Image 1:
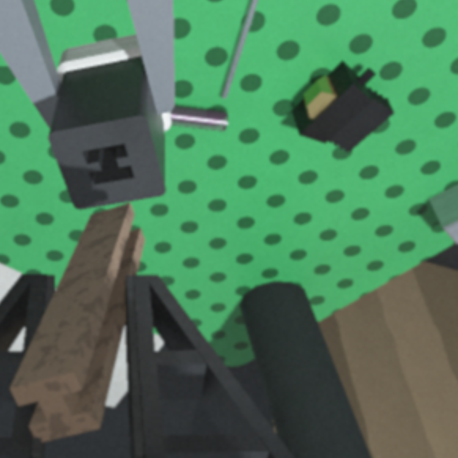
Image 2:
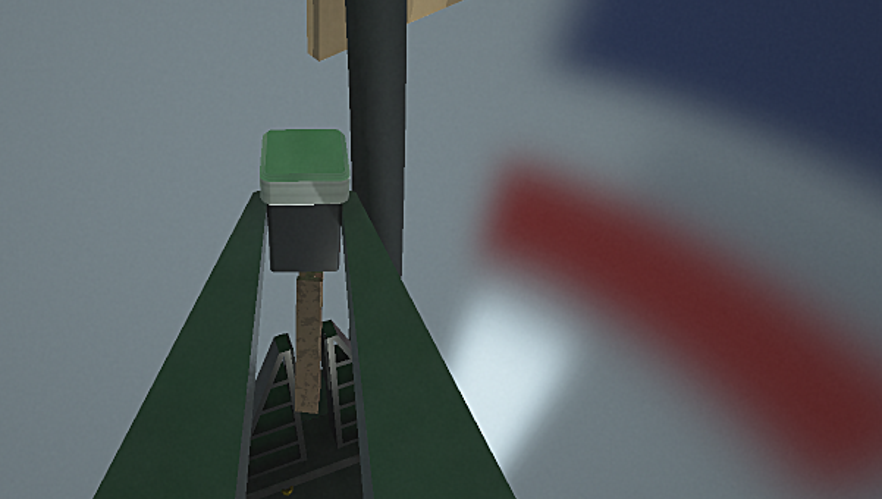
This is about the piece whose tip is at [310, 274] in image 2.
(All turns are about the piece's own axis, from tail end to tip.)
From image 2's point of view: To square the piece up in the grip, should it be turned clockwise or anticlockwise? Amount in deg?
Anticlockwise, 23°
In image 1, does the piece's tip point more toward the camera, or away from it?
Away
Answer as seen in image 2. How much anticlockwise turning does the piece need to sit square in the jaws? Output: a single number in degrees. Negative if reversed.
23
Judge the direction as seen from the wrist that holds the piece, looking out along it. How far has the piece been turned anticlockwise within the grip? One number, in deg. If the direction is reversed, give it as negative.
23
